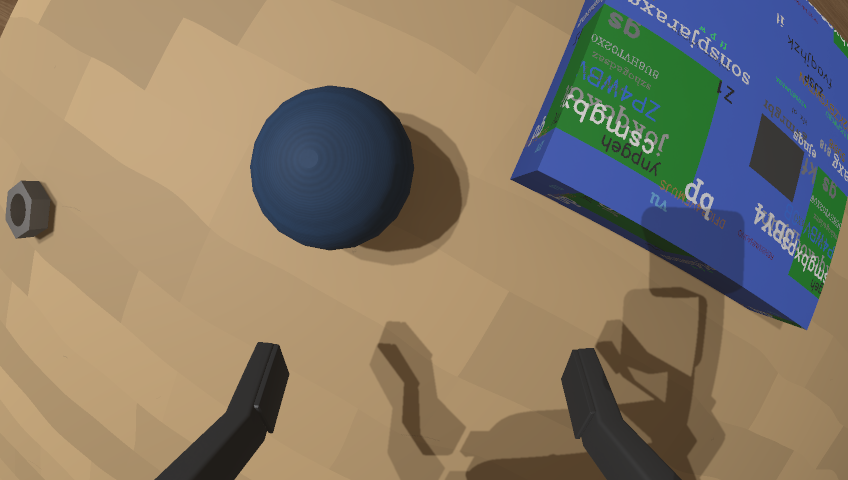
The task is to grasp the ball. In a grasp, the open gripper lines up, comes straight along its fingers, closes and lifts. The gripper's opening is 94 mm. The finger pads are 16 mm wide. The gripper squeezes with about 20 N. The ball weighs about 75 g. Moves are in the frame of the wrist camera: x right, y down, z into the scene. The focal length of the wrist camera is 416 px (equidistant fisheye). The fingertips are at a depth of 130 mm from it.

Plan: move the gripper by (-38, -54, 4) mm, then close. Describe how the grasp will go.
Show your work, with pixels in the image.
Open fingertips: (190, 201) and (453, 201)
Their height above the table: 52 mm
Way in: clear.
The fingers overlap it by 6 mm from their tips.
They meet a corner or a slope.
That's too steep for friction to hold.
Answer: It slips out of the fingers as they lift.

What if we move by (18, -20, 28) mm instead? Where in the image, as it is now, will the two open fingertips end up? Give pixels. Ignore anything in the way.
(349, 292) and (587, 294)

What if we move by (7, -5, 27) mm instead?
(322, 329) and (561, 332)

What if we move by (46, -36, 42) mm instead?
(421, 249) and (630, 252)
